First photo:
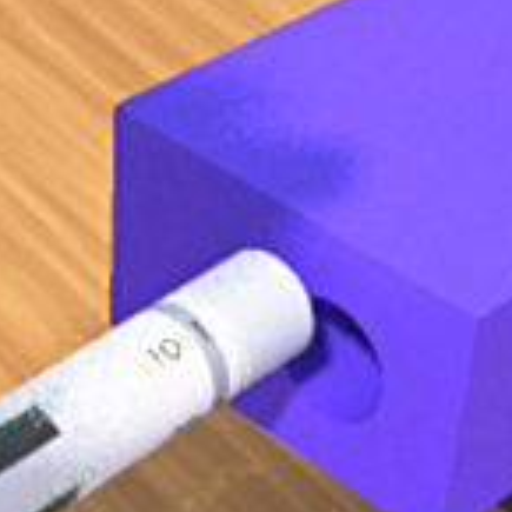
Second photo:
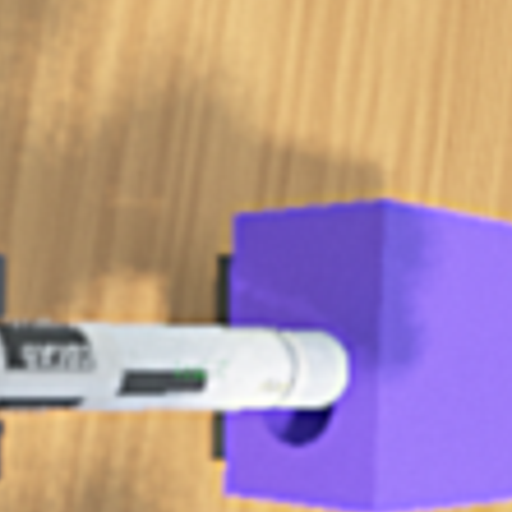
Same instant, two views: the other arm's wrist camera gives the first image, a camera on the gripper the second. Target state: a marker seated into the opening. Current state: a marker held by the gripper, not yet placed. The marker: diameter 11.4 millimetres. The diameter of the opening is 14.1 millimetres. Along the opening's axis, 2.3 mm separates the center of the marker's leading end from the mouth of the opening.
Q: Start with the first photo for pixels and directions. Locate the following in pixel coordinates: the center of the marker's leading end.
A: (276, 298)

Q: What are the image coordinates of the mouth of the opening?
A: (329, 360)

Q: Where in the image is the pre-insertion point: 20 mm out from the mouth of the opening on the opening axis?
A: (187, 448)

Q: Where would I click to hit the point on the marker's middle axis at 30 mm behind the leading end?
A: (52, 441)

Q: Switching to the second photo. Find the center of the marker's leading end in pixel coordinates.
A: (319, 368)

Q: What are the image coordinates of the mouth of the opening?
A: (296, 403)

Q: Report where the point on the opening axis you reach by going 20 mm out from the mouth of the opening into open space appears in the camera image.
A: (217, 403)

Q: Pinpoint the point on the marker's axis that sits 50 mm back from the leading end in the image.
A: (83, 366)

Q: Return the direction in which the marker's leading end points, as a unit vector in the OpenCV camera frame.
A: [0.79, -0.01, 0.61]

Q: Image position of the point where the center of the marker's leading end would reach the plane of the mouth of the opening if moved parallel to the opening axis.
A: (327, 369)

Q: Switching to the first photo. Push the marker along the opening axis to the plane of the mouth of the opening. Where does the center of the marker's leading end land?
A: (292, 289)

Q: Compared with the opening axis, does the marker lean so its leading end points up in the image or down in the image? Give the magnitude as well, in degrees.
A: up, 1.8 degrees

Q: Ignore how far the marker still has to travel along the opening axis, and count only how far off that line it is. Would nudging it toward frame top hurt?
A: Yes

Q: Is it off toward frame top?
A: Yes

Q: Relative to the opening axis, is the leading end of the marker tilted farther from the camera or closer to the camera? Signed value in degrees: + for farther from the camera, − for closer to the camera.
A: -1.1

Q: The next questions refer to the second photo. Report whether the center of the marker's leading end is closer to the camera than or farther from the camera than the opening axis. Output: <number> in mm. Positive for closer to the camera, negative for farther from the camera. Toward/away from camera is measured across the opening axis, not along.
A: 5.8

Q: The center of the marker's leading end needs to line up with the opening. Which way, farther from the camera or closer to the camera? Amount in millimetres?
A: farther, 5.8 mm
